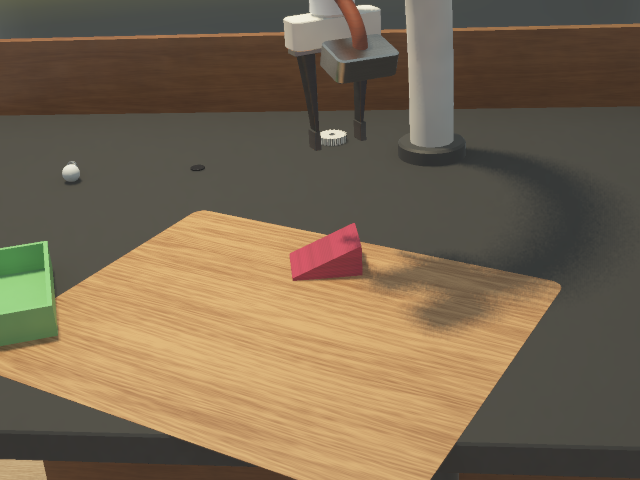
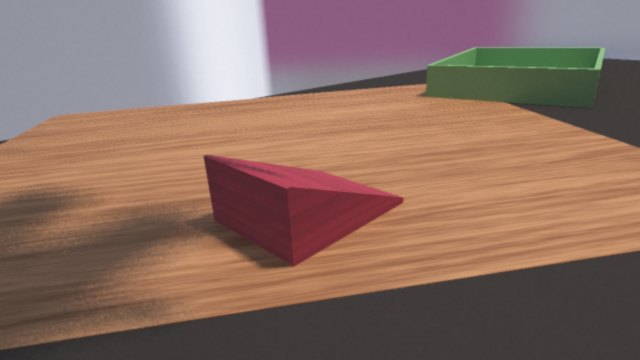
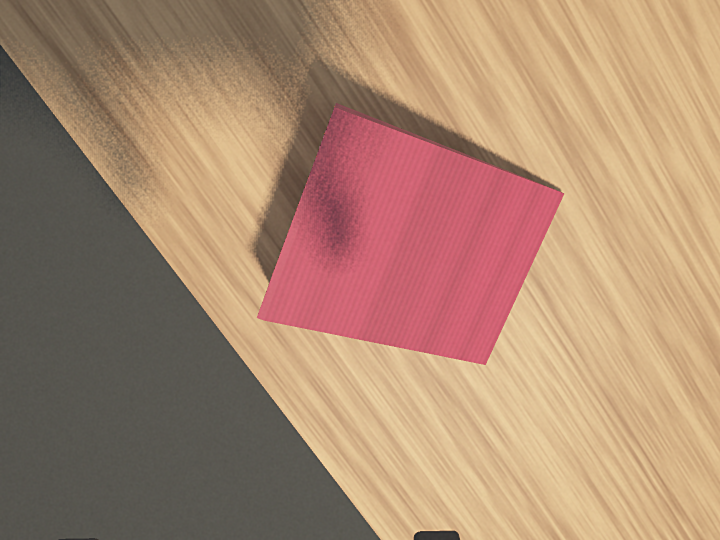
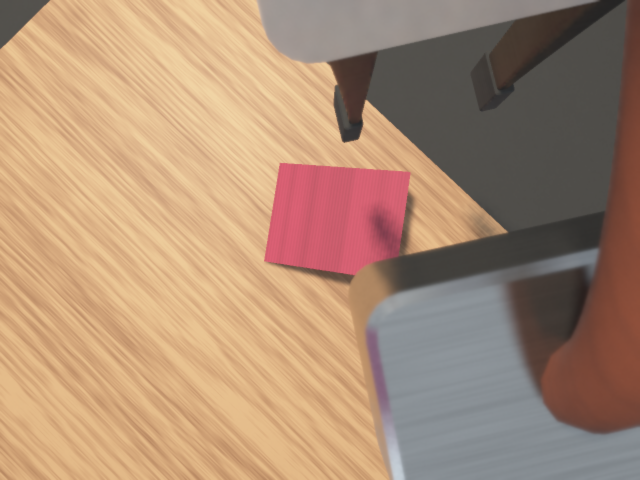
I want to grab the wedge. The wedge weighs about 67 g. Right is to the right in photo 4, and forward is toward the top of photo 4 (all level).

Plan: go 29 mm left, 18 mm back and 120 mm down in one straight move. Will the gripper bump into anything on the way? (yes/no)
yes
